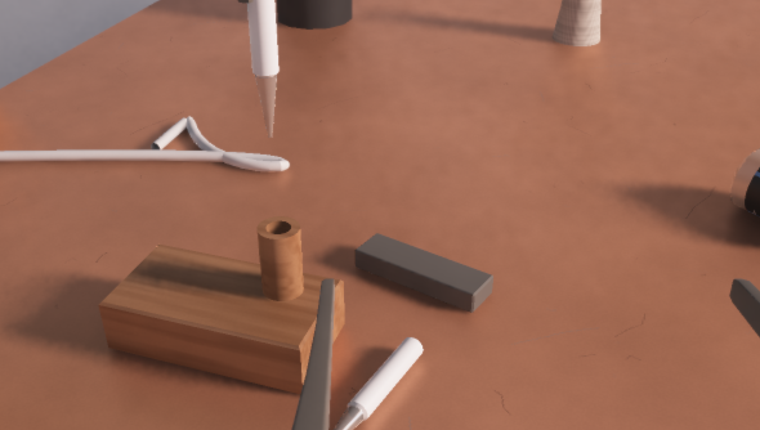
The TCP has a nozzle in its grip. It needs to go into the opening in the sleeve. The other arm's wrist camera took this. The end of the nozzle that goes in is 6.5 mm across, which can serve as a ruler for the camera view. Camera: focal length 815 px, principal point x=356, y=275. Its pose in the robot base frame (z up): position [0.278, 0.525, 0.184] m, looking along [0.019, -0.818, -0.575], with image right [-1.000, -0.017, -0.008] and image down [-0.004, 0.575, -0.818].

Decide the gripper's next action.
It's lined up and straight, so guide it straight in.

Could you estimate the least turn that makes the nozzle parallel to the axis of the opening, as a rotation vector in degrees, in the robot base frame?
[0, 0, 0]

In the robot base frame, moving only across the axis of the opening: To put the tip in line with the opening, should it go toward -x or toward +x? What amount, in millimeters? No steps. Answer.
-x, 0.5 mm

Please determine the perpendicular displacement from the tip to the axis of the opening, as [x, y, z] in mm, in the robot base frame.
[-0.5, 0.3, 0.0]

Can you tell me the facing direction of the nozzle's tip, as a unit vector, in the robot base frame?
[0.00, 0.00, -1.00]

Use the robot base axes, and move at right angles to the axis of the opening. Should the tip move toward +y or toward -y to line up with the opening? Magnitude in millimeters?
+y, 0.3 mm

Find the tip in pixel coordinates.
x=270, y=136

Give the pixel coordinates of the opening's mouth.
x=278, y=227

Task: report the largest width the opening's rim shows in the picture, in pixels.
25 px

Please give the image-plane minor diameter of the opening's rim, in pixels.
13 px

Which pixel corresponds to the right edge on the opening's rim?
x=291, y=226

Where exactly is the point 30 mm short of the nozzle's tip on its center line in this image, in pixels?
x=263, y=38

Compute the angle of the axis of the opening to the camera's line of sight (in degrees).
58 degrees

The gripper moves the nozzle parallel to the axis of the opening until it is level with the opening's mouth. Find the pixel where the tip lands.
x=277, y=227

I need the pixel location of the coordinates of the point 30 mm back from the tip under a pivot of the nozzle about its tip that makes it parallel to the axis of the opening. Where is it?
x=262, y=38

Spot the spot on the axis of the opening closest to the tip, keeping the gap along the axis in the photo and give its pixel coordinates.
x=271, y=137

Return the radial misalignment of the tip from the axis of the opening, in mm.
0.6 mm
